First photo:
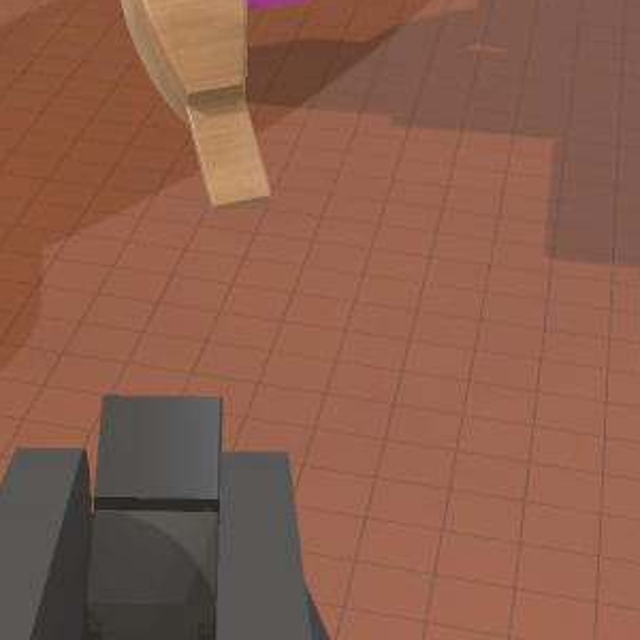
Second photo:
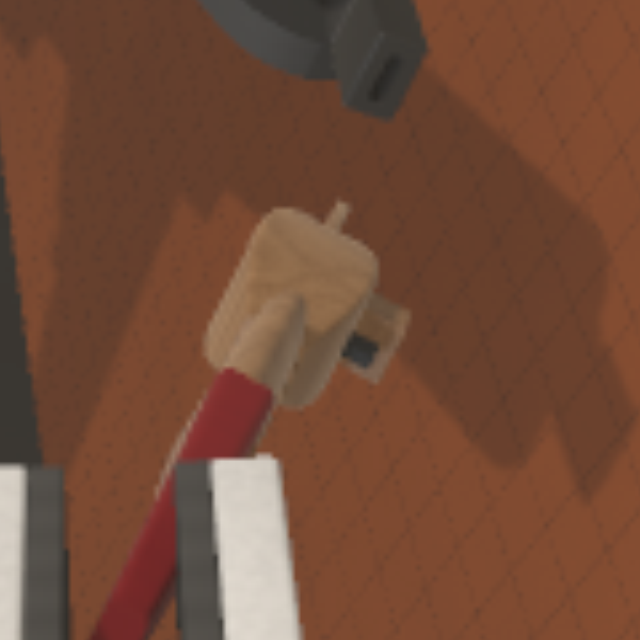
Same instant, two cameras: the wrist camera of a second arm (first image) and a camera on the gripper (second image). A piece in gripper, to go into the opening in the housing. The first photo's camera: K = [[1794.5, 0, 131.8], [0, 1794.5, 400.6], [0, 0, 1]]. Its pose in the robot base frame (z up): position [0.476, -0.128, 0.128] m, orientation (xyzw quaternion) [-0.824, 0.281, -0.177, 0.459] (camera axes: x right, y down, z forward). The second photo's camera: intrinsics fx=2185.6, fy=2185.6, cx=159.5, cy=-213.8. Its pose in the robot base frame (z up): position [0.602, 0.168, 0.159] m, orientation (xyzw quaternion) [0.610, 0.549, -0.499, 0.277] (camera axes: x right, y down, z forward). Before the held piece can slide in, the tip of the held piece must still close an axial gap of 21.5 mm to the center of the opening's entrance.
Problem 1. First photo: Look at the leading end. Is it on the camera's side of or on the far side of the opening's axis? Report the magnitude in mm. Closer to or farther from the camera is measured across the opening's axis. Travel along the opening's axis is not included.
6.0 mm to the camera's side
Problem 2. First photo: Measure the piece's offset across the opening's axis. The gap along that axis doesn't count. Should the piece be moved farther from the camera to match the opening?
Yes
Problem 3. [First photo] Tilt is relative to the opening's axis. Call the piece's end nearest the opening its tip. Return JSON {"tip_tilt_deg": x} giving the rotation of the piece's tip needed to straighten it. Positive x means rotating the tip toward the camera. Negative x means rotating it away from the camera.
{"tip_tilt_deg": 21}
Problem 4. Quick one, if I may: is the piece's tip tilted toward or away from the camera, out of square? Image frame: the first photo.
Away
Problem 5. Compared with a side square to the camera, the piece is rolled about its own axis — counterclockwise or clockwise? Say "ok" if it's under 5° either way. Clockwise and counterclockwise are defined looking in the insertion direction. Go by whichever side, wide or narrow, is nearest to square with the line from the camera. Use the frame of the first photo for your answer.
Counterclockwise
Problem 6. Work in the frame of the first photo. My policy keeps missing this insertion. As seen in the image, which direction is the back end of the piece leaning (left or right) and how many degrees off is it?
Left, 14 degrees
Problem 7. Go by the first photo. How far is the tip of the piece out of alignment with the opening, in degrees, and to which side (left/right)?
14 degrees, right
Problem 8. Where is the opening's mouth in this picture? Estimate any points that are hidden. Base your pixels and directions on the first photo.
(163, 418)
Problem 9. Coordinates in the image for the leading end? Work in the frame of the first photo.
(242, 204)
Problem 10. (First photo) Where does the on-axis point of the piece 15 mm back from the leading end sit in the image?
(205, 70)
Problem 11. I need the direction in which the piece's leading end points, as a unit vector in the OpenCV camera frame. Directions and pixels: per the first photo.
[0.20, 0.88, -0.44]
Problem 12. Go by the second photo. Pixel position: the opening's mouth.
(386, 78)
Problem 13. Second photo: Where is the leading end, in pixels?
(332, 227)
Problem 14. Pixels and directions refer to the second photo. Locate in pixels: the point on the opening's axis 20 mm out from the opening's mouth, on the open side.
(413, 185)
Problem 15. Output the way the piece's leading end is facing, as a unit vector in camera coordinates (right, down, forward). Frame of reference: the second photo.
[0.20, -0.03, 0.98]
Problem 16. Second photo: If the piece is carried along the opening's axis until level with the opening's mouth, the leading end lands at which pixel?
(310, 110)
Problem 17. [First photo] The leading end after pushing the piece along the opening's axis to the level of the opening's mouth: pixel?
(241, 366)
